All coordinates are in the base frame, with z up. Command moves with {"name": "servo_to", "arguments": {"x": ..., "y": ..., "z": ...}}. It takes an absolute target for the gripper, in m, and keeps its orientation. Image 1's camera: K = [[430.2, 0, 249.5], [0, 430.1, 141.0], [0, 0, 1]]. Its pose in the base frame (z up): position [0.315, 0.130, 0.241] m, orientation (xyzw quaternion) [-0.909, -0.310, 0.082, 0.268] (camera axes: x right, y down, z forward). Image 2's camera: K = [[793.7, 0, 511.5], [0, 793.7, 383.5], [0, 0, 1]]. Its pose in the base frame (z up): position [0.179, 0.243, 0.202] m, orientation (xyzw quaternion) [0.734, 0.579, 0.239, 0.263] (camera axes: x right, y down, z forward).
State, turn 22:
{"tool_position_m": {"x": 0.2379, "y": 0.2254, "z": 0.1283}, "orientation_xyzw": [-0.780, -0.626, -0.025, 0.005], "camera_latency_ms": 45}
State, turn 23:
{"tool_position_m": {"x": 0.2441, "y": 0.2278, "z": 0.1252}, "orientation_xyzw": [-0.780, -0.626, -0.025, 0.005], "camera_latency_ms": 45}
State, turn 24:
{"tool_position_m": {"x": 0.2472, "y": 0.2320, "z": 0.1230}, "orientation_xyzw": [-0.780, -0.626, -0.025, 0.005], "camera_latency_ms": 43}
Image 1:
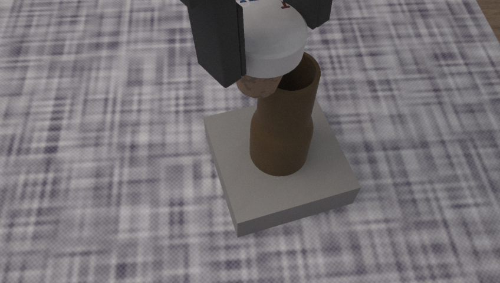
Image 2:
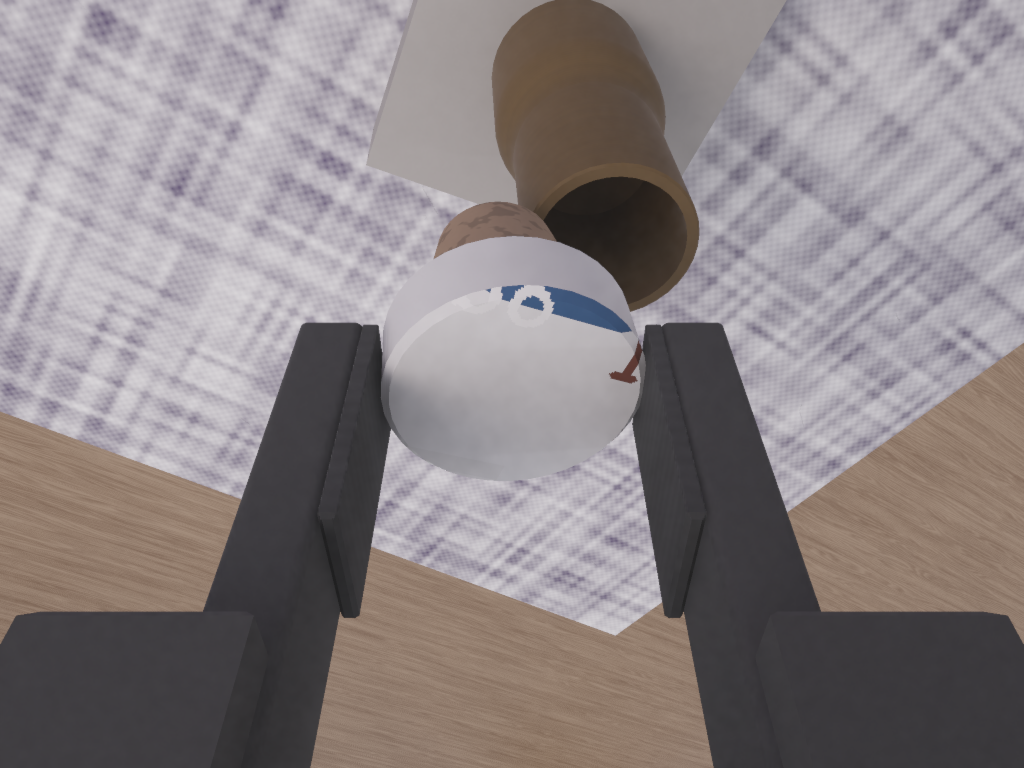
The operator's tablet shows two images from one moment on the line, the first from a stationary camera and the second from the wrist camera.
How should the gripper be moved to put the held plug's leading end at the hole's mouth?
{"name": "servo_to", "arguments": {"x": 0.2529, "y": 0.2499, "z": 0.1190}}
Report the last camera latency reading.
43 ms
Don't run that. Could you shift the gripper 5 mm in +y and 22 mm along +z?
{"name": "servo_to", "arguments": {"x": 0.2472, "y": 0.2370, "z": 0.1450}}
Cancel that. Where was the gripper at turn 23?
{"x": 0.2441, "y": 0.2278, "z": 0.1252}
